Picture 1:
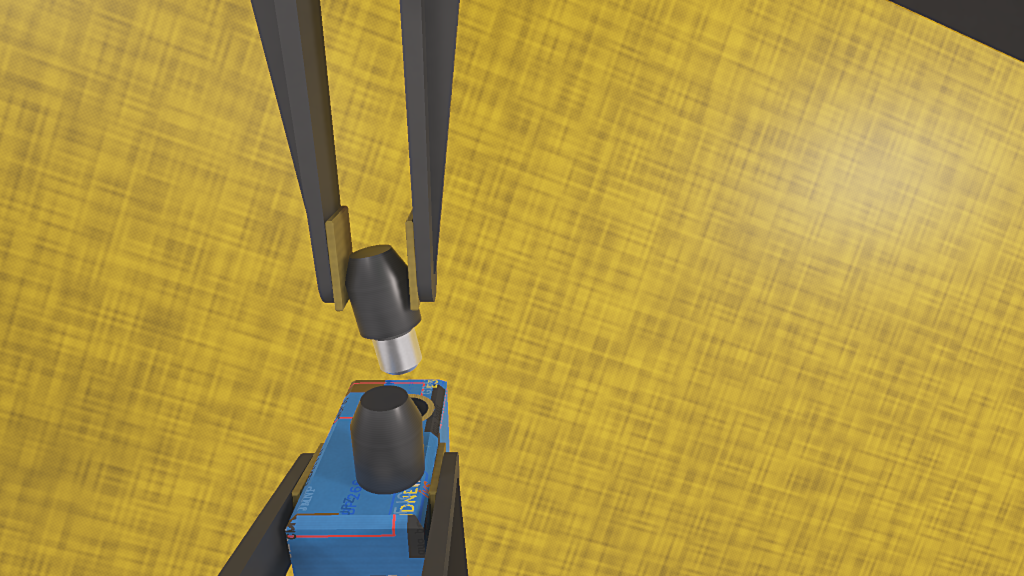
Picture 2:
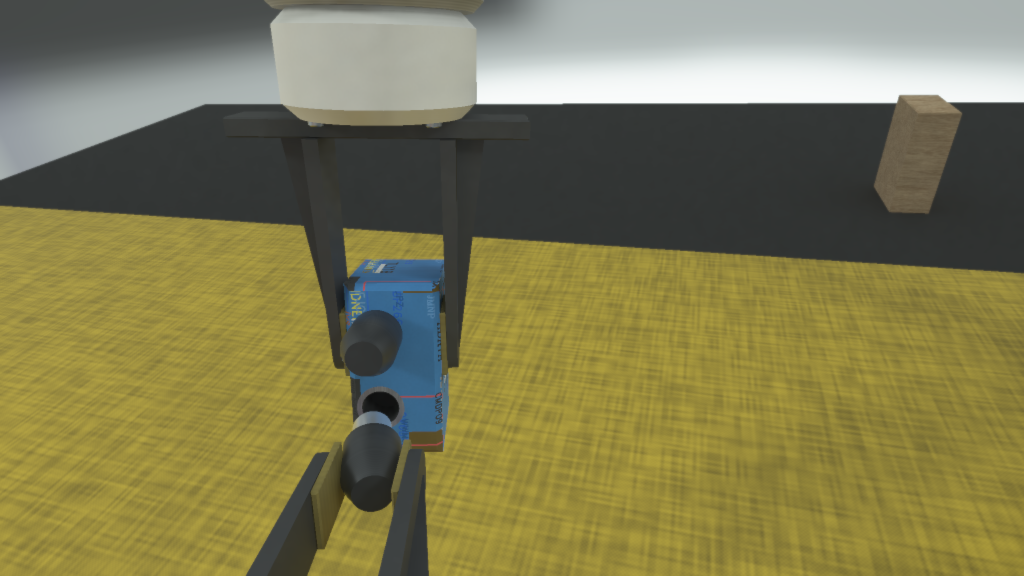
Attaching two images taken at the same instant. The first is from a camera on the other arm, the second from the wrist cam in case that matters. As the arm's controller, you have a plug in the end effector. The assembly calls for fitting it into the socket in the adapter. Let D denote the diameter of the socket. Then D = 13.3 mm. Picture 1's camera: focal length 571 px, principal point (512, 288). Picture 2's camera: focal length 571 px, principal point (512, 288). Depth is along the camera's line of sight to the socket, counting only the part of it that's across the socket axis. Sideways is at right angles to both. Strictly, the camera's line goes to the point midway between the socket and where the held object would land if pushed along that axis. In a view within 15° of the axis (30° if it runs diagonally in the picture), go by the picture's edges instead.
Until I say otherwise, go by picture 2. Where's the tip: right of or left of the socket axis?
left

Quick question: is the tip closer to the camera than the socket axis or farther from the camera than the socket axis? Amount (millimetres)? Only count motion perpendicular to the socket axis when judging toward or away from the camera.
closer, 2 mm
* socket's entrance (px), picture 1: (406, 409)
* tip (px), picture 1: (402, 367)
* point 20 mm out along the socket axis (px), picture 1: (402, 352)
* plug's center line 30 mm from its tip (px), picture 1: (376, 273)
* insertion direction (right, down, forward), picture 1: [-0.01, 0.93, 0.38]
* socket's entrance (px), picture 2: (380, 408)
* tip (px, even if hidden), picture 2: (372, 425)
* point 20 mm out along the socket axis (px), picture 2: (370, 436)
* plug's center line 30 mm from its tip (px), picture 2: (372, 479)
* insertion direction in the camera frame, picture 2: [-0.05, -0.26, 0.96]
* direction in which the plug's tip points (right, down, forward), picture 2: [-0.23, -0.29, 0.93]
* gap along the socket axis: 16 mm
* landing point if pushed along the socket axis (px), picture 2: (380, 403)
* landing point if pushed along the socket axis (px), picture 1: (406, 412)

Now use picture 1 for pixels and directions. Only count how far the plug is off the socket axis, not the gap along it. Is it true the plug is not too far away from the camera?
Yes

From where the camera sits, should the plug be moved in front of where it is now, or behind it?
behind
